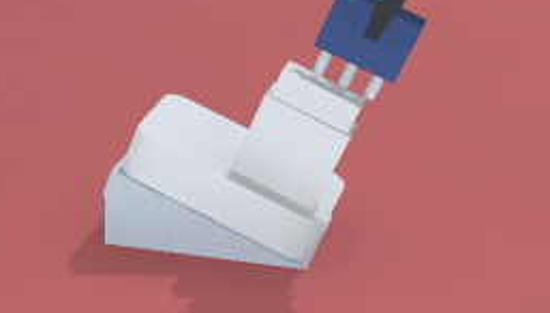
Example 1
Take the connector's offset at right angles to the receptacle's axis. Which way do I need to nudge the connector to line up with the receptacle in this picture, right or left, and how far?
Left, 7.1 mm
